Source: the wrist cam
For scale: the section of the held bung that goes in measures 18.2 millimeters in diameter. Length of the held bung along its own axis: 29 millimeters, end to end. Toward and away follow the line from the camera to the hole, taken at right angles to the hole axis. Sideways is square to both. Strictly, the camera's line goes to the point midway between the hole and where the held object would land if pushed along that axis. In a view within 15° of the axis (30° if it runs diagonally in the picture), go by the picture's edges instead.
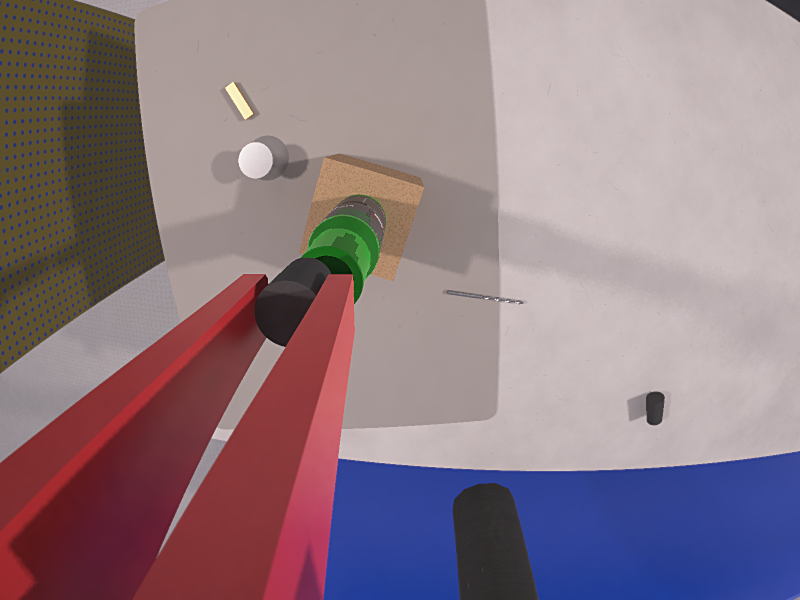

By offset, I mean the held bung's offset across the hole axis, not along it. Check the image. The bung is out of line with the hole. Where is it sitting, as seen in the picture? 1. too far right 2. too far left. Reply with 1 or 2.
2
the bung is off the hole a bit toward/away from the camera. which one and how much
toward, 1.0 mm
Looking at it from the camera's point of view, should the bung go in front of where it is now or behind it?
behind
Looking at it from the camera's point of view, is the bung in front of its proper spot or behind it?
front
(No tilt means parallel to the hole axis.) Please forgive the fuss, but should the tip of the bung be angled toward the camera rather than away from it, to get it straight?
Yes
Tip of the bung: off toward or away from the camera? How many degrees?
Away, 2°
